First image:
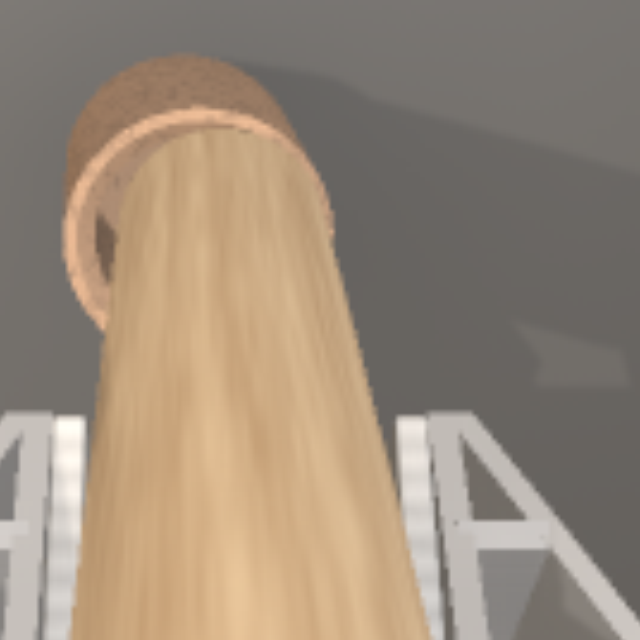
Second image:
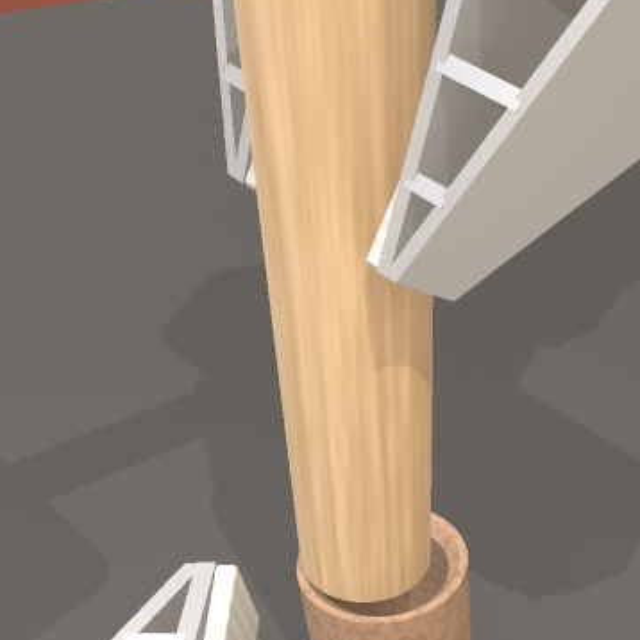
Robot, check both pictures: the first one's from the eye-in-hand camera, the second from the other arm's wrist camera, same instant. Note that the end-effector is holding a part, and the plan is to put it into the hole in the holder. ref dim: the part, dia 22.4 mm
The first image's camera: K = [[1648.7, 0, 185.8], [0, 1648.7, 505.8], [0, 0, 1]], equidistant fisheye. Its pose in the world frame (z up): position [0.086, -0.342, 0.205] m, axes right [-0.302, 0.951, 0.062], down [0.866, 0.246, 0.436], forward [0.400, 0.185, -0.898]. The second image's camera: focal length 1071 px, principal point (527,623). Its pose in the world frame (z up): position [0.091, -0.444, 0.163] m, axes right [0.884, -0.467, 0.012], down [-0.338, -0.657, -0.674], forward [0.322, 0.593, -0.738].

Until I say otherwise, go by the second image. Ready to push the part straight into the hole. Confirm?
No. Tilt the part's back end 3° left, pivoting on its leading end. Shift the part 3 mm right and 1 mm to the near side. Then slide it straight in.
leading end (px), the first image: (221,227)
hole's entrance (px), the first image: (199,240)
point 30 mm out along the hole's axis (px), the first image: (221,333)
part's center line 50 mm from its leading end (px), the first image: (234,418)
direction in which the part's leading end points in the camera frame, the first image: [0.00, -0.46, 0.89]
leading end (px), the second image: (366,554)
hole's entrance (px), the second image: (382,560)
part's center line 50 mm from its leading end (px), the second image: (352,300)
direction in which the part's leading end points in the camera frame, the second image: [-0.07, 0.66, 0.75]
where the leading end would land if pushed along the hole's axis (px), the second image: (366,558)
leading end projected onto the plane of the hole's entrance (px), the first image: (220,225)
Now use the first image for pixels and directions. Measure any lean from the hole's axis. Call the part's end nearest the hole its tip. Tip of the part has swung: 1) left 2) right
2
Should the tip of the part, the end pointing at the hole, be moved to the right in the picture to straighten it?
No
